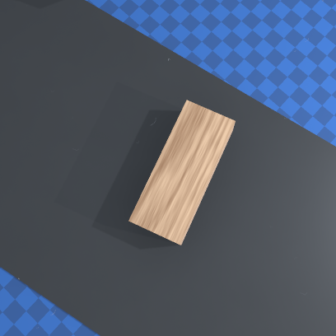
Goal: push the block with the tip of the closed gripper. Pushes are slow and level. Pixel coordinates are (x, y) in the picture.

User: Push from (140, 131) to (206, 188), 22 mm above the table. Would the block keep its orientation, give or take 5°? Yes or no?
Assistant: No
